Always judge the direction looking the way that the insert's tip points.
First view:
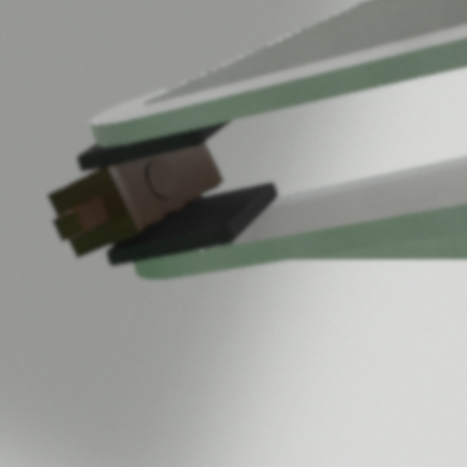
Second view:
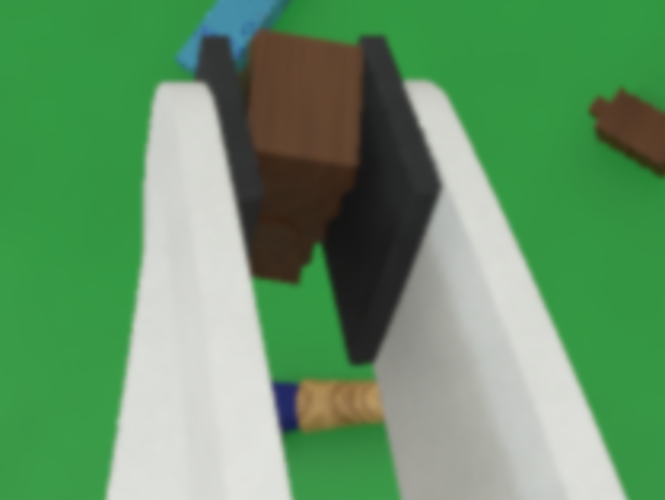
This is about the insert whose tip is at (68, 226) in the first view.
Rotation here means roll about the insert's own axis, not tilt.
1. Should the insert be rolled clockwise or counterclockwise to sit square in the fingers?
counterclockwise

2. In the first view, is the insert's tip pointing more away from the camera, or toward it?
toward
